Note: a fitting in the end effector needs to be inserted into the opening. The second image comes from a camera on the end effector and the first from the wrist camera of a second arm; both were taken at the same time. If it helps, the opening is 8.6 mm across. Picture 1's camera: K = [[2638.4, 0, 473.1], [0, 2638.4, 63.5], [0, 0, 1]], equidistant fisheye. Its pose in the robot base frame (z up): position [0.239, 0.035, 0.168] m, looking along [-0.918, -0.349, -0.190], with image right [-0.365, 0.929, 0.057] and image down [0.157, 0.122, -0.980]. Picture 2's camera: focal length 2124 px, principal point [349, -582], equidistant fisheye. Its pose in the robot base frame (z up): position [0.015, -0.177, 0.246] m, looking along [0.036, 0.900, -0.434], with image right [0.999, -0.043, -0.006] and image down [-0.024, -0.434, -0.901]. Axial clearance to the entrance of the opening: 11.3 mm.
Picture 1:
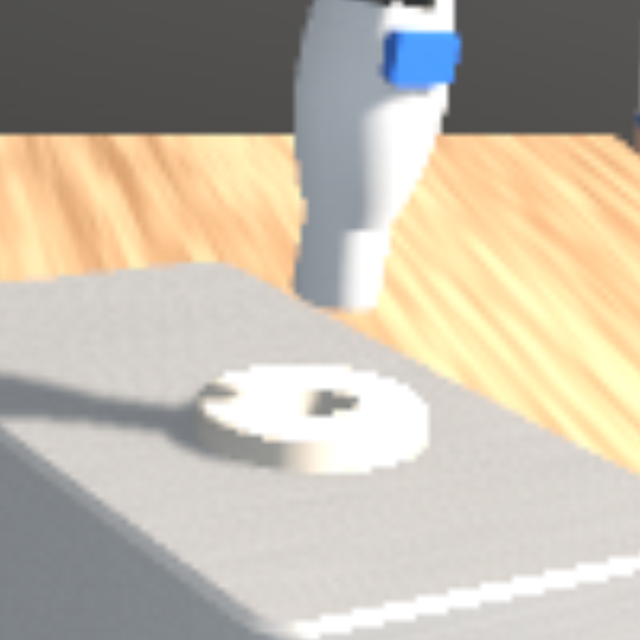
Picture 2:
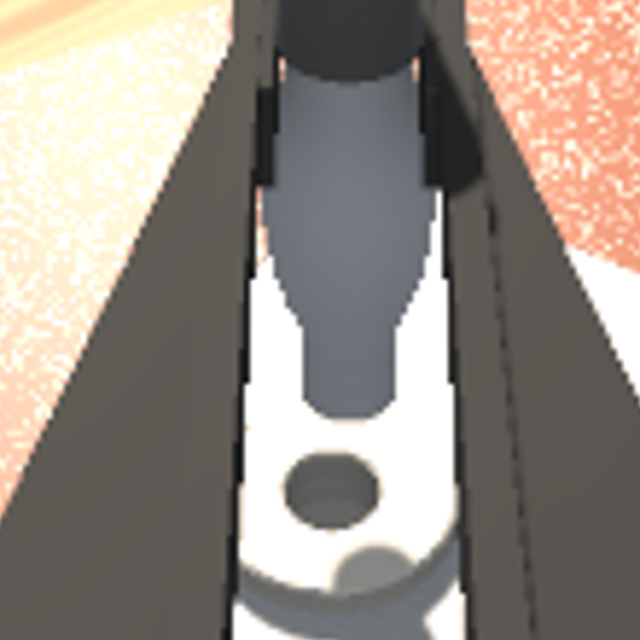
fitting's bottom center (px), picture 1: [334, 296]
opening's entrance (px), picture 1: [311, 399]
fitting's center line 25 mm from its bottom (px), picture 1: [379, 44]
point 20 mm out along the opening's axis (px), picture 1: [319, 199]
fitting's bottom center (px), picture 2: [349, 391]
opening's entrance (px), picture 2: [332, 490]
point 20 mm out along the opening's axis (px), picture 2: [329, 353]
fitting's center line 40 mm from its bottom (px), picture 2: [349, 12]
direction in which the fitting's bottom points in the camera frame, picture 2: [0.00, 0.95, 0.31]
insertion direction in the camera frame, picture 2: [0.01, 0.90, 0.43]
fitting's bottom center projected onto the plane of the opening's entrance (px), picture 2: [349, 466]
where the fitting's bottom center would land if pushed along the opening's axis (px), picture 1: [328, 409]
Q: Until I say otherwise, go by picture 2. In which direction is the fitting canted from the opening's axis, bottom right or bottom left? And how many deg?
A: left, 0.5°
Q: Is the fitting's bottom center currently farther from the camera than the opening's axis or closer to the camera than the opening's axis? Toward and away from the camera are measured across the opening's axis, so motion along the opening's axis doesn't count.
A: farther
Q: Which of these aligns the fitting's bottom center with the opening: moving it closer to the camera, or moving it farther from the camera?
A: closer
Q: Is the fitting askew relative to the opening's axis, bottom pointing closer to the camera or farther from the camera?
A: closer
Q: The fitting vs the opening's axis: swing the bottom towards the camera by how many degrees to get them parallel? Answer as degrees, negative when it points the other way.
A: -8.0
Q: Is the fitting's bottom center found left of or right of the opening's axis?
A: right
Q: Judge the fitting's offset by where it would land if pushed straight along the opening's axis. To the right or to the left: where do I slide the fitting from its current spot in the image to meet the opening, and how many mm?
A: To the left, 1.6 mm
